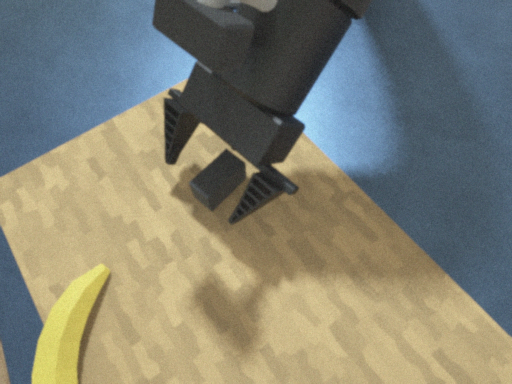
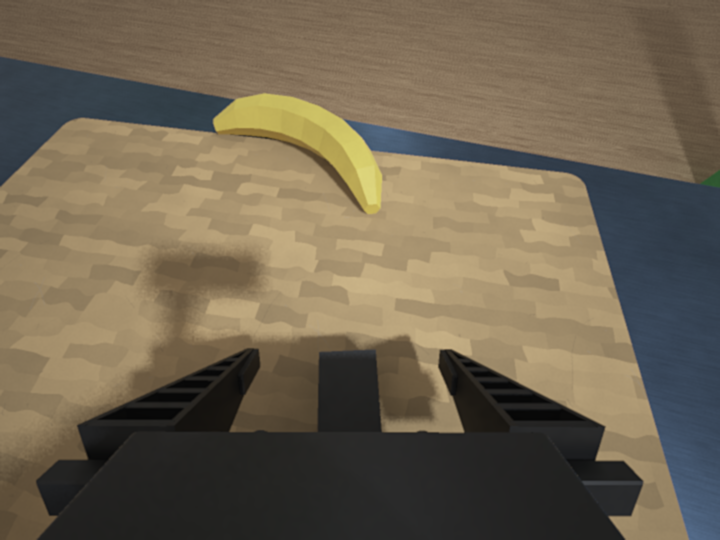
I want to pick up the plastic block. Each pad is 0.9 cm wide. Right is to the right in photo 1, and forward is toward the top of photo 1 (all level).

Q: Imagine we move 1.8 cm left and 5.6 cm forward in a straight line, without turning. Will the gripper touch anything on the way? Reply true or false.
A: true
